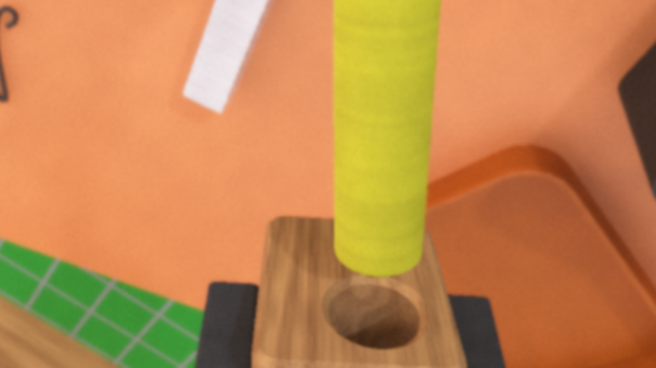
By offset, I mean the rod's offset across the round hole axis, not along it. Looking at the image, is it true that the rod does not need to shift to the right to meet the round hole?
No
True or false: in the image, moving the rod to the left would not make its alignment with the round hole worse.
False
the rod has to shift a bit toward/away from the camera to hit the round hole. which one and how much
toward, 2.7 mm
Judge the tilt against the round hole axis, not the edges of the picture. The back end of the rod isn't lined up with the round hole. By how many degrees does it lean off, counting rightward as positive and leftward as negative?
-5°
